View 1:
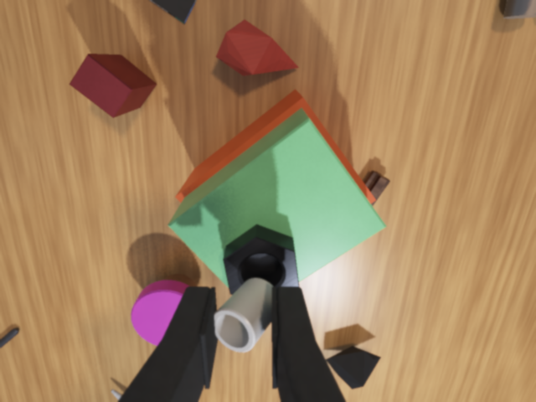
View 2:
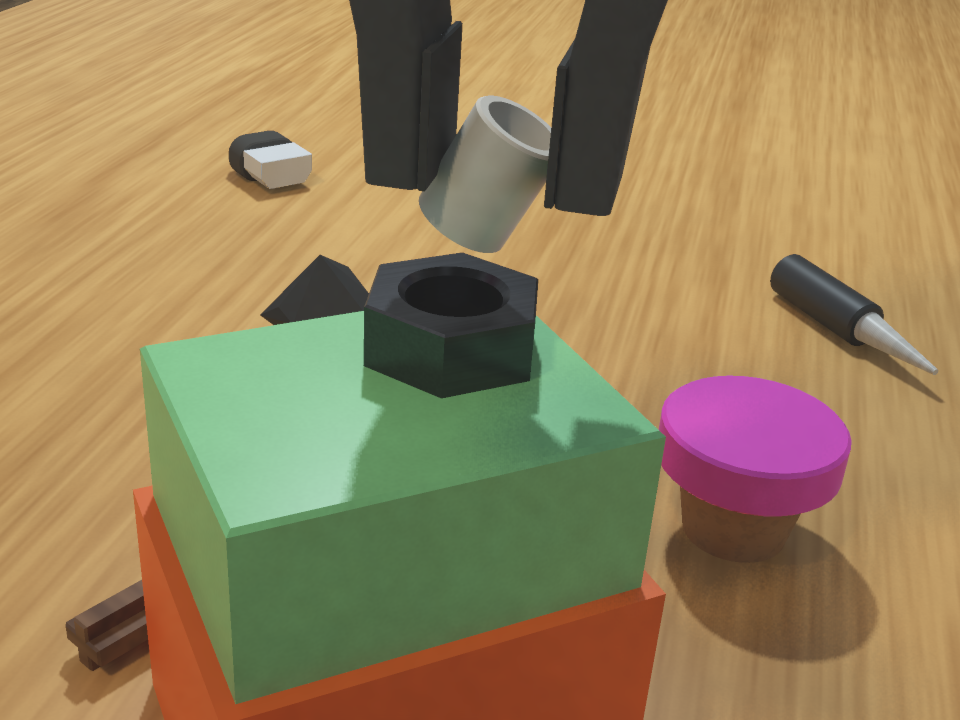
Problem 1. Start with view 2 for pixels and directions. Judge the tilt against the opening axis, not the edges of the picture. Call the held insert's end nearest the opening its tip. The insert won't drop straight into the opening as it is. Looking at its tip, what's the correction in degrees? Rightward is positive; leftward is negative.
+26°
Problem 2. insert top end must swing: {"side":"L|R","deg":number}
{"side":"L","deg":26}
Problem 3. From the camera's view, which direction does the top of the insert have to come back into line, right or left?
Left
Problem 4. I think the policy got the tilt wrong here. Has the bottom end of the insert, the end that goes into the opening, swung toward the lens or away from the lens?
away
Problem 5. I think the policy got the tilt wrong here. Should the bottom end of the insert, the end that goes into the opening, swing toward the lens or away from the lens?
toward
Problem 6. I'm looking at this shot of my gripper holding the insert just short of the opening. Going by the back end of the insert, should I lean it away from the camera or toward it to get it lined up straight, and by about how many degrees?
Away from the camera, 7°
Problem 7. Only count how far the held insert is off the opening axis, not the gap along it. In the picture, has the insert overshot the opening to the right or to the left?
It has overshot to the right.
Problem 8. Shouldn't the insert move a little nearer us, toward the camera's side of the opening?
Yes
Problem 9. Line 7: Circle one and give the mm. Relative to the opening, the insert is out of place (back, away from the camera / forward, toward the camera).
Back, away from the camera, 2.7 mm
